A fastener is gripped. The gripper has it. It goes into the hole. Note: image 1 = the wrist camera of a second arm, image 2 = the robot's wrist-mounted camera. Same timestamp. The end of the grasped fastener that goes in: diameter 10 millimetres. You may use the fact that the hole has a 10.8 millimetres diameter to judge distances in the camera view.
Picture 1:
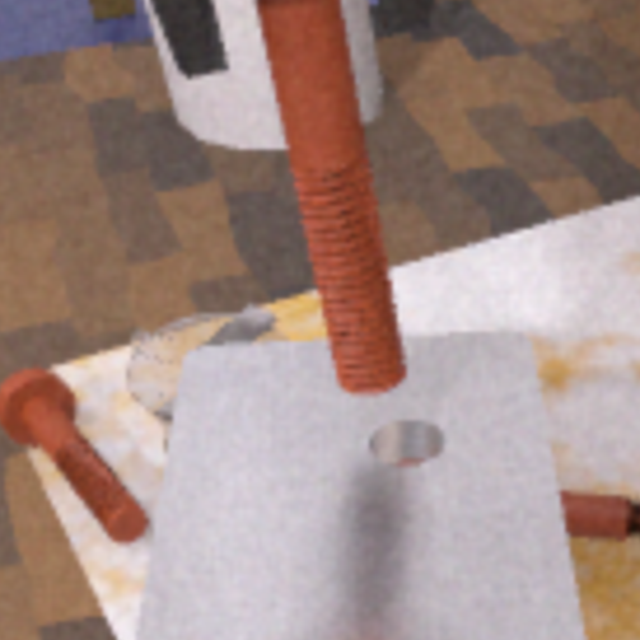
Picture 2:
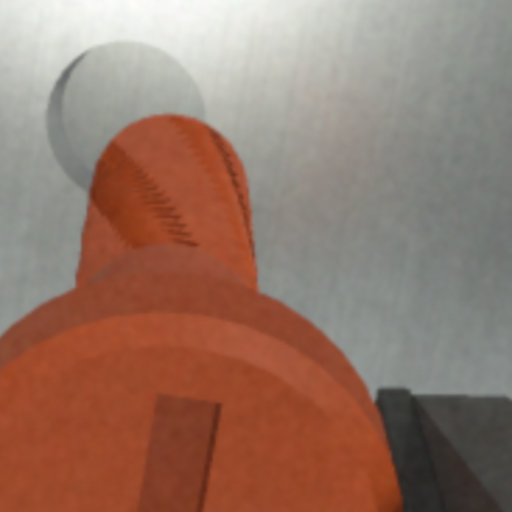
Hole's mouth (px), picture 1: [407, 442]
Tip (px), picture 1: [372, 378]
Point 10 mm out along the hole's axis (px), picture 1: [404, 383]
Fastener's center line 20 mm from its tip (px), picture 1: [345, 241]
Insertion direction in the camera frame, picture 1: [0.04, 0.71, 0.70]
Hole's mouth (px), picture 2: [125, 122]
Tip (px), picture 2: [169, 188]
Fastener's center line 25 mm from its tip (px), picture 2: [166, 301]
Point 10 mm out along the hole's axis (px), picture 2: [106, 139]
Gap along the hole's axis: 9 mm
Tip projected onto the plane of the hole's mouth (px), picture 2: [183, 169]
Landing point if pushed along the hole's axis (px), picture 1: [376, 433]
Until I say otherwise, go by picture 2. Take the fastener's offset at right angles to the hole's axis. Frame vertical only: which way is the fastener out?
Toward the bottom
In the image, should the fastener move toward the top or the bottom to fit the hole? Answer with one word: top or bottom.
top
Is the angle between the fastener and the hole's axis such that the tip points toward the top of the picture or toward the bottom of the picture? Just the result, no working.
Up
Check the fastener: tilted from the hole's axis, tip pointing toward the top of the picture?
Yes
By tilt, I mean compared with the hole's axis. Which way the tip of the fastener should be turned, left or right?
It should be turned to the right.
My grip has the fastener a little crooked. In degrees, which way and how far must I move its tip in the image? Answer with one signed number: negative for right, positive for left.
-6°
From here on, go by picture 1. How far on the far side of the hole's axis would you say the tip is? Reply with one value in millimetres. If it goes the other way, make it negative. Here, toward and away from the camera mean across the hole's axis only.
2
